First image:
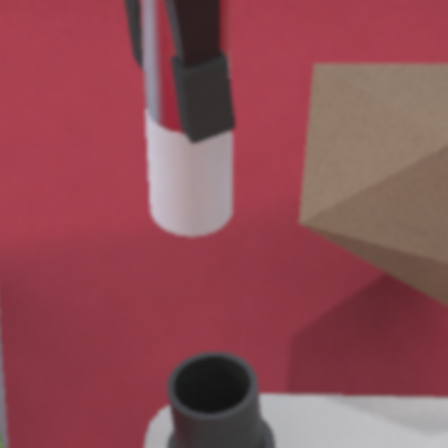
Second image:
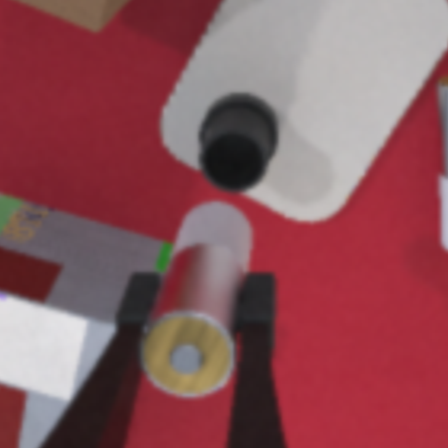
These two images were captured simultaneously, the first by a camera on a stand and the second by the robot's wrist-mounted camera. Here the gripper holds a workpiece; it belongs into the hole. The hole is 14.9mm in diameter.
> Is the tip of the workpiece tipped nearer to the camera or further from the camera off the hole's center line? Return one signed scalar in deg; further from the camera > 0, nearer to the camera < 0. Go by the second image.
5
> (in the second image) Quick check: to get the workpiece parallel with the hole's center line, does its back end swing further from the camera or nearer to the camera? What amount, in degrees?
further, 5°
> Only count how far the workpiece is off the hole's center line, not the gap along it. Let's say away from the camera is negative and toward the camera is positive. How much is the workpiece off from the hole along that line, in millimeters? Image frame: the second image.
+1 mm
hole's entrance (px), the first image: [212, 384]
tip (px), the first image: [191, 209]
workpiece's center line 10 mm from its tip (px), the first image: [190, 165]
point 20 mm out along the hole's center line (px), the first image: [201, 311]
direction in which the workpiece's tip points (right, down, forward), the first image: [-0.07, 0.58, 0.82]
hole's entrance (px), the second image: [233, 161]
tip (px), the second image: [216, 235]
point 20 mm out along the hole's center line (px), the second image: [226, 191]
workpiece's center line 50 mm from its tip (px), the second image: [186, 356]
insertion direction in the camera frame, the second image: [0.02, -0.52, 0.85]
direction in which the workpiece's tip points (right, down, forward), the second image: [0.01, -0.45, 0.89]
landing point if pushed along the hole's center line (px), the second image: [233, 157]
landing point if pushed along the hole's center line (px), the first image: [216, 383]
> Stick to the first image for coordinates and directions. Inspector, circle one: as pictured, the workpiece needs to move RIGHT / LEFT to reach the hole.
Left
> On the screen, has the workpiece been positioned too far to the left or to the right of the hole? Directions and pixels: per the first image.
It has been positioned too far to the right.
